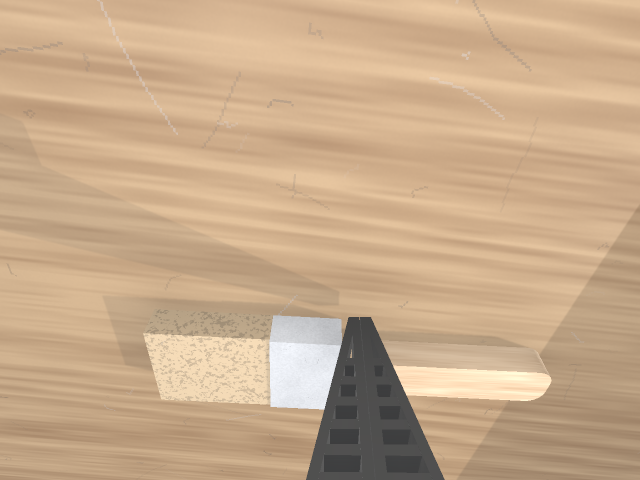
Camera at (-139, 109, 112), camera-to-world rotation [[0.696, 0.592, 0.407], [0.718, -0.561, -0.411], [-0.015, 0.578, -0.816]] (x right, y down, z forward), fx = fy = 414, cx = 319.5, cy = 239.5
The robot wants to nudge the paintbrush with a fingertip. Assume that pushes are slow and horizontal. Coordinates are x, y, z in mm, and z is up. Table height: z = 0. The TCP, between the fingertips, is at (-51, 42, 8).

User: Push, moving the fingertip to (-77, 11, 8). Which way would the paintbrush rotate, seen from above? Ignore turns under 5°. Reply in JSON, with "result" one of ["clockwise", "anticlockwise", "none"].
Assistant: {"result": "none"}
